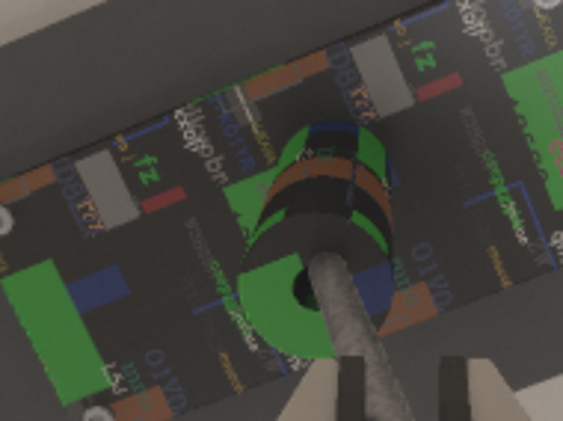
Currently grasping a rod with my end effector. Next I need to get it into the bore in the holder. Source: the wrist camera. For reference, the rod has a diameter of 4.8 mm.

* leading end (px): (327, 270)
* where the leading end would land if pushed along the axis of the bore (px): (327, 266)
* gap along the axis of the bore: 0.001 m
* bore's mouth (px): (316, 288)
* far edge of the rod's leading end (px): (324, 288)

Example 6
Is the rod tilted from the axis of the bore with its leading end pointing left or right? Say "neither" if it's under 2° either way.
left

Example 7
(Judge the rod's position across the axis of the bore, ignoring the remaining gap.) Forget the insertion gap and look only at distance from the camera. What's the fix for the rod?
Move it away from the camera.

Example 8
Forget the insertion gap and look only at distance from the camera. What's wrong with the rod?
Too close to the camera.
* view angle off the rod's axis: 21°
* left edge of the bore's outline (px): (292, 284)
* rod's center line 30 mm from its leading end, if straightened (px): (312, 377)
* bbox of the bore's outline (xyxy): [292, 265, 340, 310]

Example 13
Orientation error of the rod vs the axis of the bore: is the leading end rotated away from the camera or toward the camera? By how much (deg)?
away, 2°

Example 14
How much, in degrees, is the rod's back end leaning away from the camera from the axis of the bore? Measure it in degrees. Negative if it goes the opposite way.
-2
